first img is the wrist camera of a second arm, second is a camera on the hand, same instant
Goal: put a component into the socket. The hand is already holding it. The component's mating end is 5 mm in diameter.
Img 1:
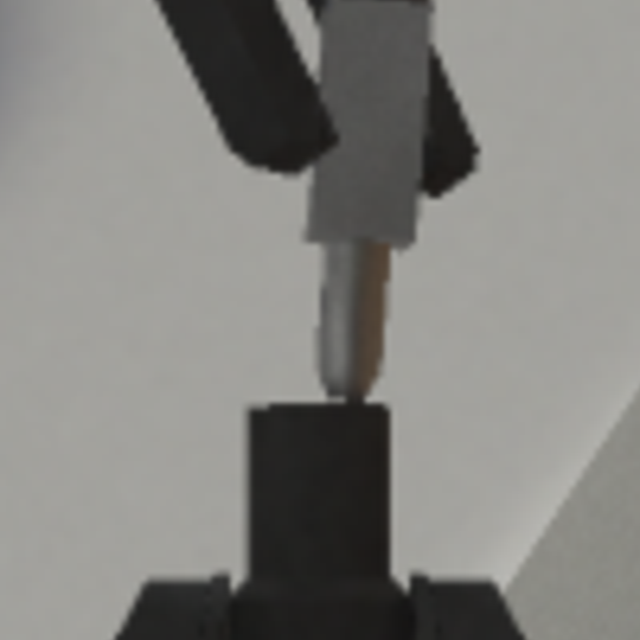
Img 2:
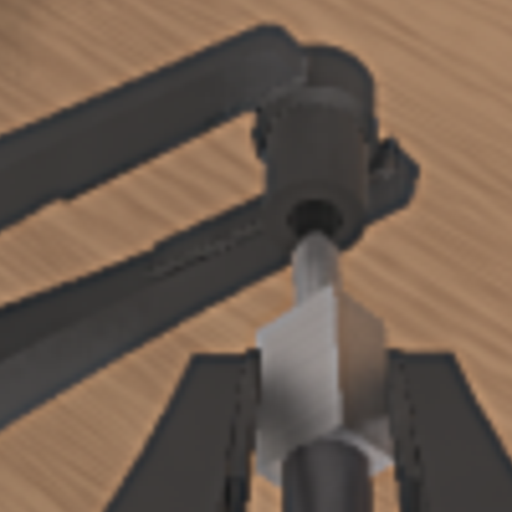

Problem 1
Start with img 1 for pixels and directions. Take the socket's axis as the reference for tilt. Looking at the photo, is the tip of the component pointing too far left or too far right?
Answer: It's pointing too far left.
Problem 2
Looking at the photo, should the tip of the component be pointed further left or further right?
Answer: It should be pointed further right.
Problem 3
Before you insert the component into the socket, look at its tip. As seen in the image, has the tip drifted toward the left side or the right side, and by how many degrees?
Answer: The left side, 5 degrees
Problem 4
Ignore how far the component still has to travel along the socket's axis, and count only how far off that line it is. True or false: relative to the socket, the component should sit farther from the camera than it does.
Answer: True
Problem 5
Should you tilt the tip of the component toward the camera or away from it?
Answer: toward
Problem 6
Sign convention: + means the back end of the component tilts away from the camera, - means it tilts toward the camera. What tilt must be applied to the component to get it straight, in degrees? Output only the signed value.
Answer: +2
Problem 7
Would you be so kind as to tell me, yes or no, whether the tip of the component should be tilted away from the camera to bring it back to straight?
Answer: No
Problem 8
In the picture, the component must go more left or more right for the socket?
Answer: More left
